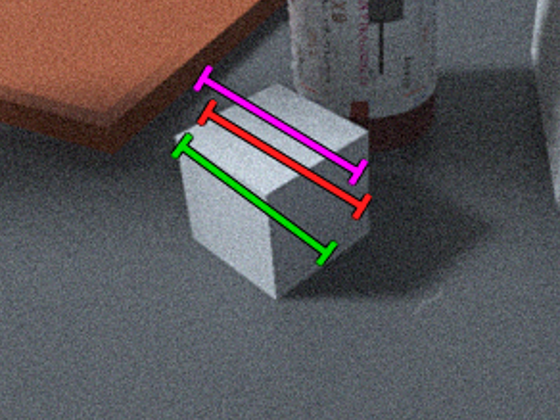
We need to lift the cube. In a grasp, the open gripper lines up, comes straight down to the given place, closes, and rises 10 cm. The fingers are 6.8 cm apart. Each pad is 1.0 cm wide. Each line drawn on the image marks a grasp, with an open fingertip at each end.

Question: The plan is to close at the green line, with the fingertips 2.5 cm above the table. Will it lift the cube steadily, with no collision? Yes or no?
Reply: Yes
